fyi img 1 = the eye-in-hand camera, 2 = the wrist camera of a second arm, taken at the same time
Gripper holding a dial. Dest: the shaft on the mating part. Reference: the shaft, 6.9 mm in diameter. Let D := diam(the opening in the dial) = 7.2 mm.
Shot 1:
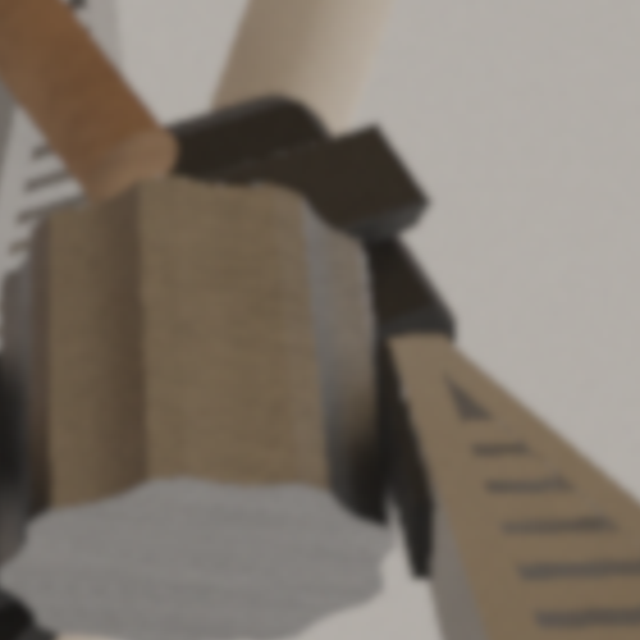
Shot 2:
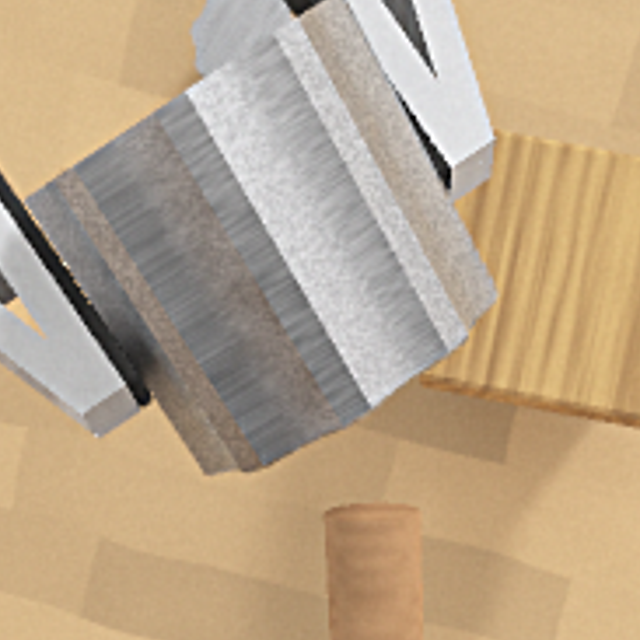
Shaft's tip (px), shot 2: (372, 511)
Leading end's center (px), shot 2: (348, 382)
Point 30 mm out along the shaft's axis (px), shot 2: (355, 44)
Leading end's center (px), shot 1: (184, 285)
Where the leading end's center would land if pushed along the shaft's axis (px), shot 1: (112, 188)
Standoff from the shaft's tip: 9.2 mm
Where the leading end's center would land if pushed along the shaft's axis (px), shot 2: (354, 515)
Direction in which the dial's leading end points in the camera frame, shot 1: [-0.05, -0.86, 0.51]
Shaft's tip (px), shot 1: (131, 170)
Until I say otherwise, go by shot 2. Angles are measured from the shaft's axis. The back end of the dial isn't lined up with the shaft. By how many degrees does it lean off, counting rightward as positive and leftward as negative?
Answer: -28.4°
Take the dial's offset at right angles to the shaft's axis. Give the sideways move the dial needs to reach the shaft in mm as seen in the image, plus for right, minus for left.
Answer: +1.3 mm
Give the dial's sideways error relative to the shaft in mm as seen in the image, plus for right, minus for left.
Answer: -1.3 mm
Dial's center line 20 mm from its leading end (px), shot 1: (198, 565)
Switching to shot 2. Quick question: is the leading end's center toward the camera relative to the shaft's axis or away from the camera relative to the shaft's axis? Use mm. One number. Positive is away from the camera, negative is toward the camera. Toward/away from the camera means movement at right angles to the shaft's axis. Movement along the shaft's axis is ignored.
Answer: -1.2
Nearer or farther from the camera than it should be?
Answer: nearer
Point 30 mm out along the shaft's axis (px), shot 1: (391, 511)
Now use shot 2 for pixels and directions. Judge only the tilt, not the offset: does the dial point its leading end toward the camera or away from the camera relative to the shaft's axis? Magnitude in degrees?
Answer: Away, 7.5°
